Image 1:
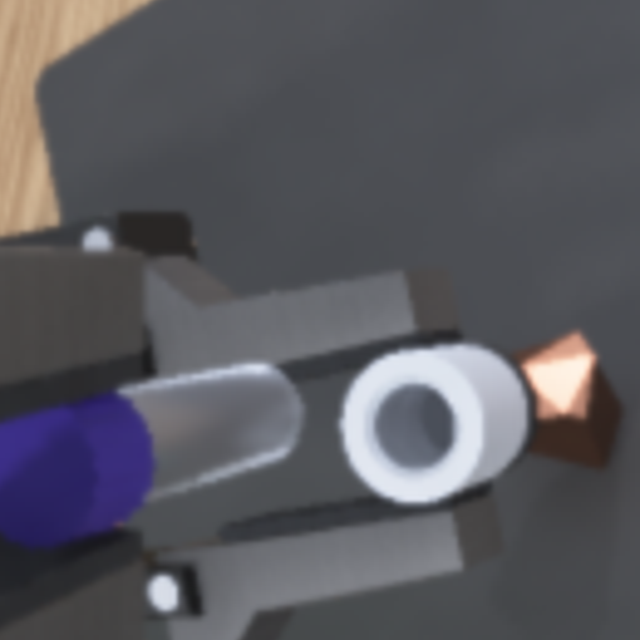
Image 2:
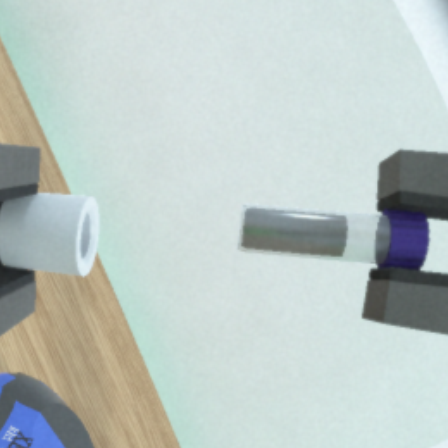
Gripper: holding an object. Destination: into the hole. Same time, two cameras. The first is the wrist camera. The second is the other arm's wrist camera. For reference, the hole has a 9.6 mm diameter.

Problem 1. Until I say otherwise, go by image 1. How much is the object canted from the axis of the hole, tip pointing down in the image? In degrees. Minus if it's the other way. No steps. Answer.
-2
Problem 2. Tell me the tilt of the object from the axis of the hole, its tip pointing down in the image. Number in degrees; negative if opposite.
-2
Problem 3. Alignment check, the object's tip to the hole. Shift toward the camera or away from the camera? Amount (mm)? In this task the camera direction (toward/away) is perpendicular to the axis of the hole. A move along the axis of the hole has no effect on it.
Toward, 2.2 mm
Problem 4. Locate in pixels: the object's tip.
(262, 412)
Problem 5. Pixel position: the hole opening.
(412, 427)
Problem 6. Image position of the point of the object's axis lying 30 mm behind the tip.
(78, 458)
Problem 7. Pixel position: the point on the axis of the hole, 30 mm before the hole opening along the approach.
(293, 457)
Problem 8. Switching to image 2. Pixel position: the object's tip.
(239, 227)
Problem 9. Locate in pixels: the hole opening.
(88, 236)
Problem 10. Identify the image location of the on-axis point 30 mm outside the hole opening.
(237, 248)
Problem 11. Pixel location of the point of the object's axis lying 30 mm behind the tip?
(390, 240)
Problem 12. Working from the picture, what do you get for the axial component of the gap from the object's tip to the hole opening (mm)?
29.9 mm
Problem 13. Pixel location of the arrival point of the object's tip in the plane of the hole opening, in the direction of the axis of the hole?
(86, 216)
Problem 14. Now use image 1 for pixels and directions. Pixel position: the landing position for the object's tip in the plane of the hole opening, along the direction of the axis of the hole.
(384, 390)
